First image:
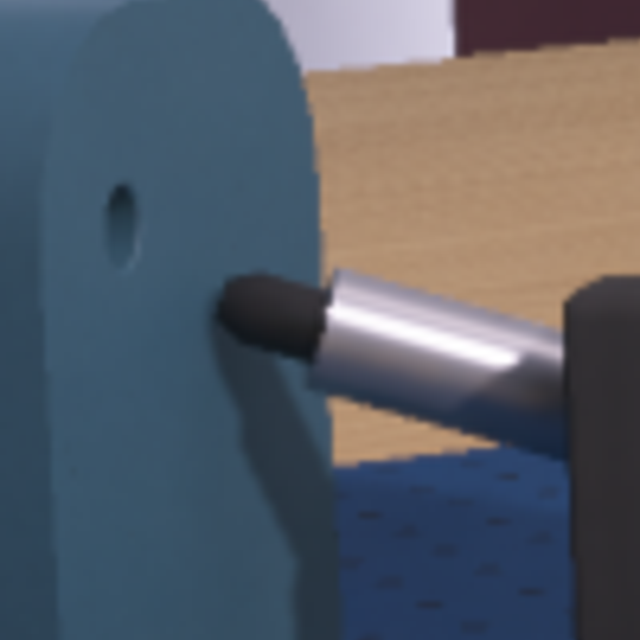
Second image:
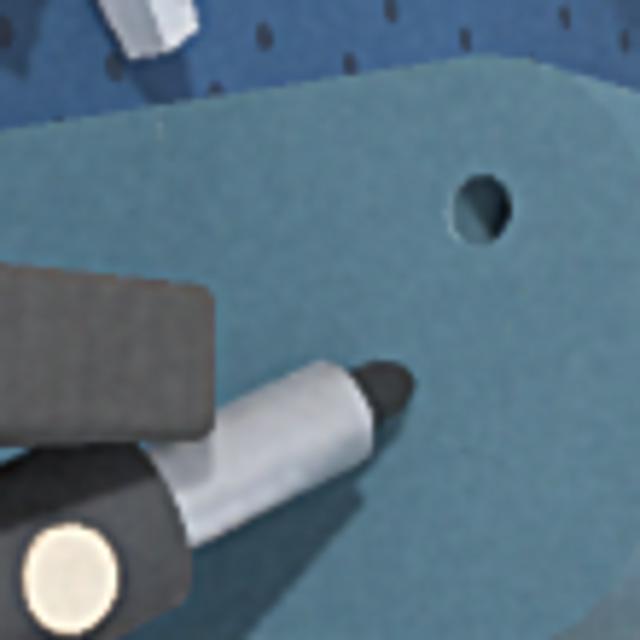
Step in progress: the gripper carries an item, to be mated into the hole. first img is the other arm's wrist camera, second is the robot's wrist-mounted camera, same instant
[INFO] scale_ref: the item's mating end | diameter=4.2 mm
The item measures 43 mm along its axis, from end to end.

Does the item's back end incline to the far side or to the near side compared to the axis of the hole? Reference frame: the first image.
far side
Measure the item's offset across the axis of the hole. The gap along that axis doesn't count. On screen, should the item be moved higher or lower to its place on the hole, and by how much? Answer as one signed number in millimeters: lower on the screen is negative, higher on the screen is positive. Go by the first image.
+4 mm
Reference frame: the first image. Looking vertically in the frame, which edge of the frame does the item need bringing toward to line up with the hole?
The top edge
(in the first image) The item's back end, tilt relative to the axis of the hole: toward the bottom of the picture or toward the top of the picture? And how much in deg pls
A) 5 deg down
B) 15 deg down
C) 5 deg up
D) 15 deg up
B
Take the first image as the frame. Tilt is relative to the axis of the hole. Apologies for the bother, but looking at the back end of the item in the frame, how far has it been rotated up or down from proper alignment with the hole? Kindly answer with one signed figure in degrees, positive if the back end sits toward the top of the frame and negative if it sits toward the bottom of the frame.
-15°
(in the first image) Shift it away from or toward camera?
Toward
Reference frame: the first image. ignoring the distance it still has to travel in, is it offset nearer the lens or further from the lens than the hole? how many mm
further from the lens, 11 mm
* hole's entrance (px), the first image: (123, 227)
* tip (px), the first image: (220, 299)
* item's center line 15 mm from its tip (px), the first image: (482, 373)
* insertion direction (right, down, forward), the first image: [-0.92, 0.05, 0.40]
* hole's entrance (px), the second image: (478, 210)
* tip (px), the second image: (402, 379)
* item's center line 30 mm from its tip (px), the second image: (21, 568)
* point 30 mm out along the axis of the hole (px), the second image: (188, 154)
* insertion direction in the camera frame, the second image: [0.66, 0.03, 0.75]
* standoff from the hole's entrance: 1 mm
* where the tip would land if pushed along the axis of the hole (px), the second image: (409, 379)
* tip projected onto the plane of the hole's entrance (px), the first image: (207, 299)
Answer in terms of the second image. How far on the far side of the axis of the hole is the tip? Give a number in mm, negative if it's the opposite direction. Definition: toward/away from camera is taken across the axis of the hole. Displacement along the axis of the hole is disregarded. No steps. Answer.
3
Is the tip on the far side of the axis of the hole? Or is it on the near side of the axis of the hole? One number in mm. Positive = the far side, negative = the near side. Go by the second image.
3
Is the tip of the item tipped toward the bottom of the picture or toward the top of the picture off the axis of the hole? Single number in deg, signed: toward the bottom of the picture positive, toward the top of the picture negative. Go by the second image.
-26
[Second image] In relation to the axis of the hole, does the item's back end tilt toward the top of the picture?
no
